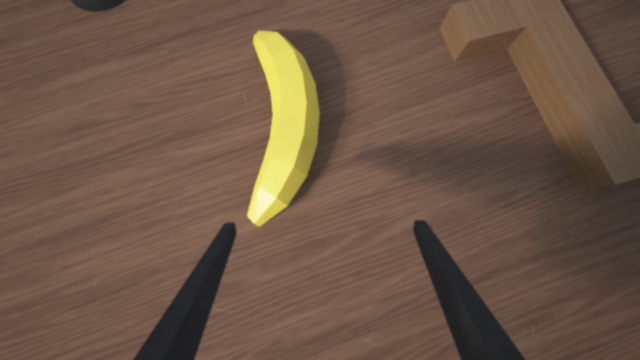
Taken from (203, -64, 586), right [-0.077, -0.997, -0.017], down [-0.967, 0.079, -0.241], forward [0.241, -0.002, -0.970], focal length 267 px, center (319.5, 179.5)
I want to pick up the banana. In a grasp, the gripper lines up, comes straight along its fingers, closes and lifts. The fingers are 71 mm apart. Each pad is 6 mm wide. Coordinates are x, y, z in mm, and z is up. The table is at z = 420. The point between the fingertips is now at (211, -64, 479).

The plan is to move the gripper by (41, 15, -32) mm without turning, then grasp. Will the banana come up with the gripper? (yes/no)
no

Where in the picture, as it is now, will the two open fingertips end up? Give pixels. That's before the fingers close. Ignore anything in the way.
(226, 158) and (355, 155)

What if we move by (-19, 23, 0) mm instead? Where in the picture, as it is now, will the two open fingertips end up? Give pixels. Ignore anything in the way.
(175, 282) and (361, 280)

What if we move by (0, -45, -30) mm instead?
(343, 223) and (484, 222)

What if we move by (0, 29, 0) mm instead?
(164, 232) and (342, 230)

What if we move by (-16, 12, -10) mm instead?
(215, 269) and (384, 267)

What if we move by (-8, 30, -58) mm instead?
(217, 251) and (335, 250)

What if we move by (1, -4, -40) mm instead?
(266, 230) and (396, 228)

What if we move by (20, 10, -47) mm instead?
(244, 199) and (364, 197)

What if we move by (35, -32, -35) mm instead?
(313, 164) and (440, 162)
